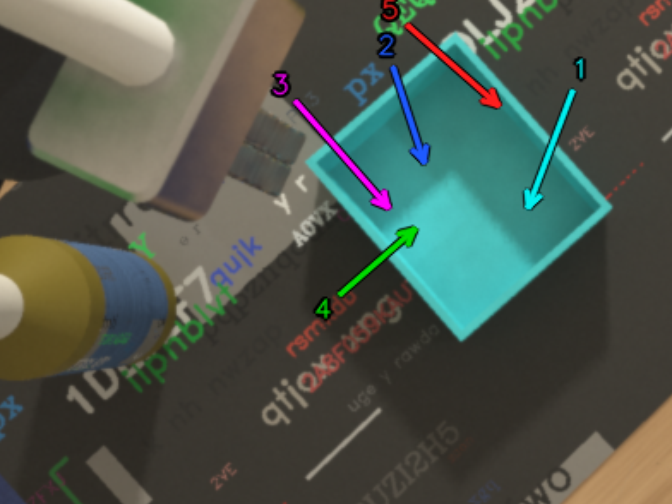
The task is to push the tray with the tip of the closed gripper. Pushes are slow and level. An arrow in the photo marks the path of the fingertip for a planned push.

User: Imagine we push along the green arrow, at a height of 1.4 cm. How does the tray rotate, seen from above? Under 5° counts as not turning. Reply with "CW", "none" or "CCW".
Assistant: none
